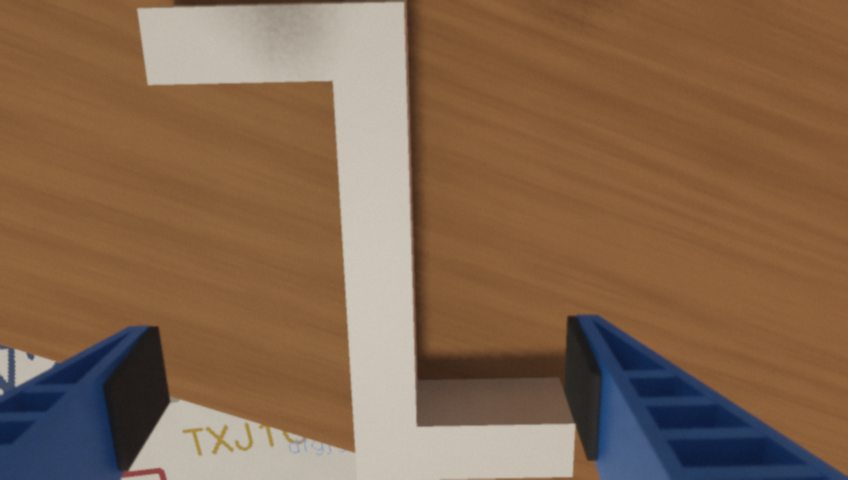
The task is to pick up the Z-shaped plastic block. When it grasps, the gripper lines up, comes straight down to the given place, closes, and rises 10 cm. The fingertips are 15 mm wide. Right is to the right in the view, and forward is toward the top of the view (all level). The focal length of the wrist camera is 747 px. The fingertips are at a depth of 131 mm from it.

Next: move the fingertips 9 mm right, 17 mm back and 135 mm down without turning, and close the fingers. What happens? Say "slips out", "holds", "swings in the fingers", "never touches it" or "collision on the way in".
holds

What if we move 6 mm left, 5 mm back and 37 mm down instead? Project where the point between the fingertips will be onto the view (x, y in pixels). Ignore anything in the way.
(349, 300)

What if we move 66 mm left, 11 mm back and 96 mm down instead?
(171, 240)

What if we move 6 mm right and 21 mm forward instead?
(394, 243)

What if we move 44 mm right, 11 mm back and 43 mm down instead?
(567, 313)
